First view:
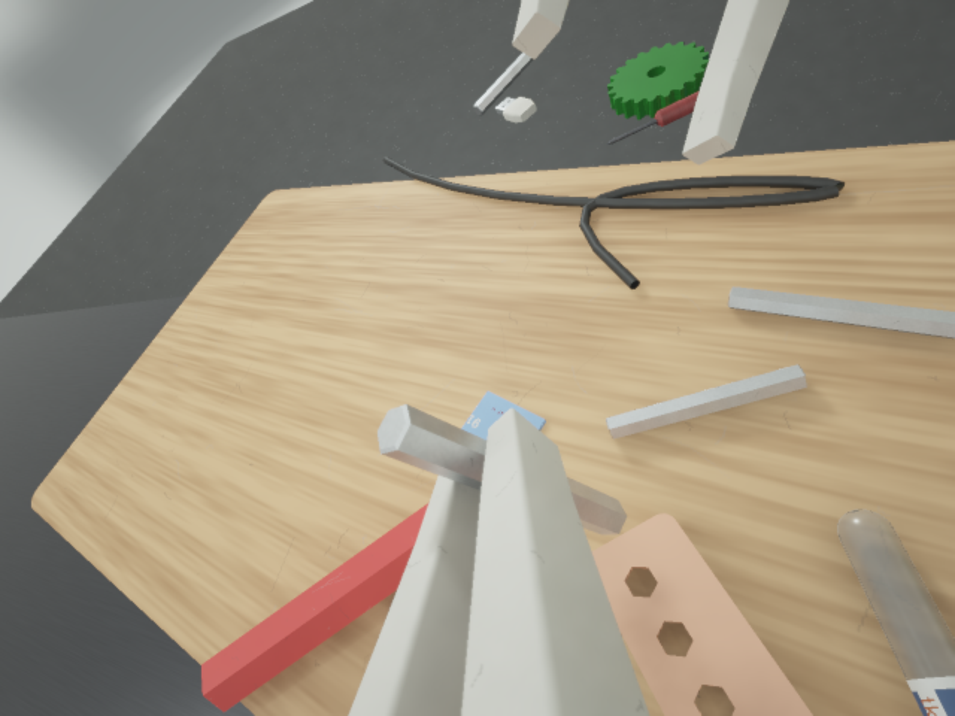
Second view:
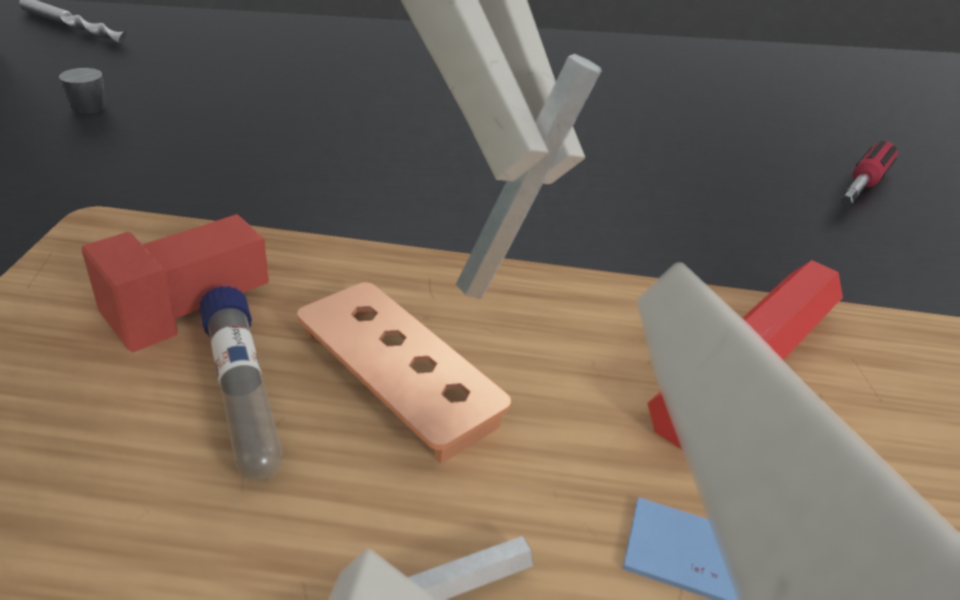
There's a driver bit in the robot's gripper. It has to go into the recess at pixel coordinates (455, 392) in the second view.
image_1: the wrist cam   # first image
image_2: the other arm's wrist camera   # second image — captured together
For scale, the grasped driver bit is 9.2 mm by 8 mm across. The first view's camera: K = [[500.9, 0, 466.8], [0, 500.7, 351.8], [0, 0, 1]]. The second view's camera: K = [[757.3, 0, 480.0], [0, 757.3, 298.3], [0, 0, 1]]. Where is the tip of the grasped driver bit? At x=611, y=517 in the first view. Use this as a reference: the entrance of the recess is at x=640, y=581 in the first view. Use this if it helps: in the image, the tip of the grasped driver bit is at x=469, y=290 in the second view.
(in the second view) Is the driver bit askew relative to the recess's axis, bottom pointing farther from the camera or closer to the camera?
closer

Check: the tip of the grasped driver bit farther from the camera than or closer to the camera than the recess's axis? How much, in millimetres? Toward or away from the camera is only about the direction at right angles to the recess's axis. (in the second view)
6 mm closer

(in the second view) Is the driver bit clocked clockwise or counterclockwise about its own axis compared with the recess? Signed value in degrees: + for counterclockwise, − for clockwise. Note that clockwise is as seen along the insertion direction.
-2

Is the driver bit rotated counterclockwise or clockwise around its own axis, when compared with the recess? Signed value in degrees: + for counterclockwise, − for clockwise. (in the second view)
-2

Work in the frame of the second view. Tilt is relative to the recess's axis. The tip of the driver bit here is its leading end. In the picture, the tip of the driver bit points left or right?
left

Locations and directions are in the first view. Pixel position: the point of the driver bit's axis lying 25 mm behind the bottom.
x=546, y=491

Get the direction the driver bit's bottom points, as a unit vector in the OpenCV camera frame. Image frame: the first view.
[0.71, 0.41, 0.57]

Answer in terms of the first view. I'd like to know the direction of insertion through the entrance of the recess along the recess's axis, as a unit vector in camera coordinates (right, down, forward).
[0.41, 0.54, 0.74]

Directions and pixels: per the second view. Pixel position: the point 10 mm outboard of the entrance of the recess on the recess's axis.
x=458, y=369

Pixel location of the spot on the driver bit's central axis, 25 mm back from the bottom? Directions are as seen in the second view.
x=509, y=212

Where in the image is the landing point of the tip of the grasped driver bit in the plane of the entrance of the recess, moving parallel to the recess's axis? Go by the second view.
x=458, y=406

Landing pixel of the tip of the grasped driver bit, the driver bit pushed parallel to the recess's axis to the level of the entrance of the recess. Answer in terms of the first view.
x=640, y=560

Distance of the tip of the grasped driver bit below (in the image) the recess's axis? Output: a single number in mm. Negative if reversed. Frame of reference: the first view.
-6

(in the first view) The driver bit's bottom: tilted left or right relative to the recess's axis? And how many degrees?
21 degrees right

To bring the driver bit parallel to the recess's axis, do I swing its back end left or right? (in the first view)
right
